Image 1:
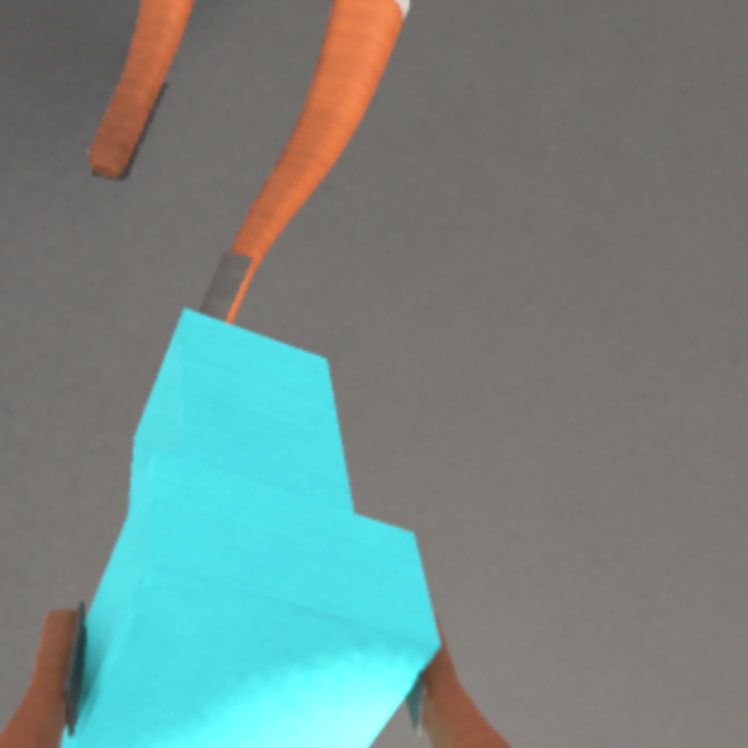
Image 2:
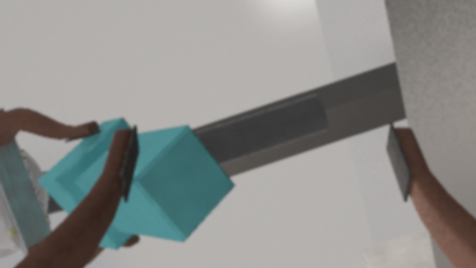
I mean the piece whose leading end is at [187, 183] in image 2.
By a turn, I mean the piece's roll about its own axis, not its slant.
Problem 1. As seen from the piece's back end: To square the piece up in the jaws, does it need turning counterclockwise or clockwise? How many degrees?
21° counterclockwise
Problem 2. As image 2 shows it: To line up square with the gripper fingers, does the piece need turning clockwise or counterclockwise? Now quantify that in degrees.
21° clockwise
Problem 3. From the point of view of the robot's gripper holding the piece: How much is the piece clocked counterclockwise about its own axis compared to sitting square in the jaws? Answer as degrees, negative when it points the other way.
-21
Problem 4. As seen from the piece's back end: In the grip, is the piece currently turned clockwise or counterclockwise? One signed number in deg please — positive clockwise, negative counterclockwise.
+21
